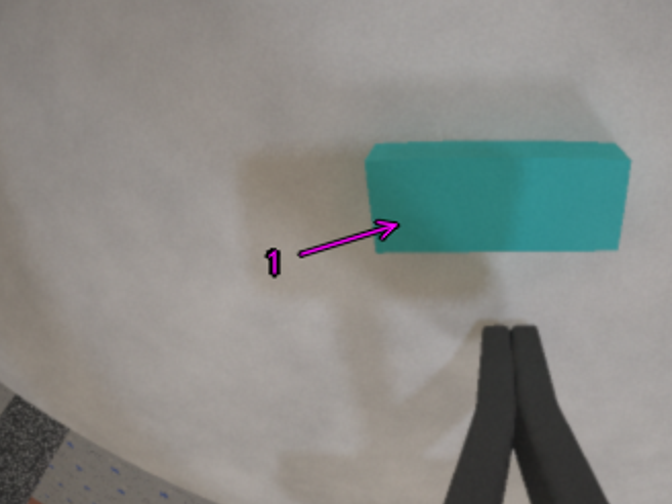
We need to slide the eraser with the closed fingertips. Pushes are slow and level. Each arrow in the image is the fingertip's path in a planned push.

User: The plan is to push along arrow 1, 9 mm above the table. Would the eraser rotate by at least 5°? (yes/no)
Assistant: no
